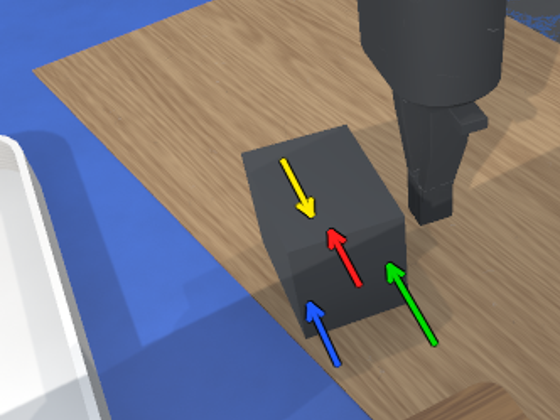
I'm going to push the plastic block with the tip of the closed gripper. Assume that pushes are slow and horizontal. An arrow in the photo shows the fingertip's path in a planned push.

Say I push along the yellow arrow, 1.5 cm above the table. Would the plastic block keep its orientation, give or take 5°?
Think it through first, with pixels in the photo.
The push goes from [283, 160] to [311, 214].
In the photo, it goes mostly down.
The center of mass is at [326, 229]. Projected to the push's height, it's at [329, 251].
The push's line passes through the center of mass.
Pushing down, through the center of mass, slides it with almost no turn.
Answer: Yes
